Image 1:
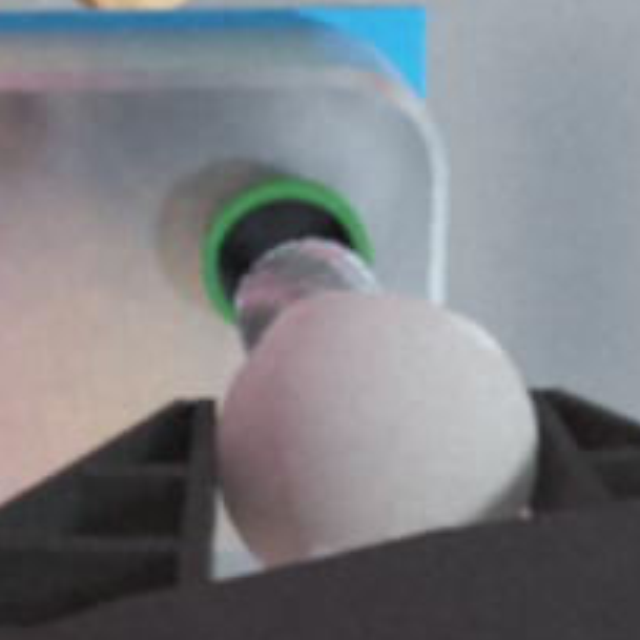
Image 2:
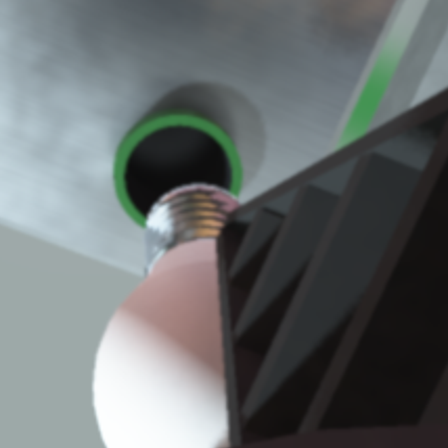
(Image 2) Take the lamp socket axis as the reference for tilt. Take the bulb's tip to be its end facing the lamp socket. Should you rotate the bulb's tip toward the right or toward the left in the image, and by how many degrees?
Toward the left, 4°

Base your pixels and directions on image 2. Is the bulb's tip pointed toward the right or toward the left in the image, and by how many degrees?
Toward the right, 4°

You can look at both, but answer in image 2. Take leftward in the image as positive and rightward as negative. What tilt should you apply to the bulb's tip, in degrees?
4°

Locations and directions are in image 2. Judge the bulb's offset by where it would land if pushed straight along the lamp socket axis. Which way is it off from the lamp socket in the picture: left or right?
Right

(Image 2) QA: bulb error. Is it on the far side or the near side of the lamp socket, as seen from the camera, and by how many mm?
Far side, 1.6 mm

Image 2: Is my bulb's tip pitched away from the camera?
No.
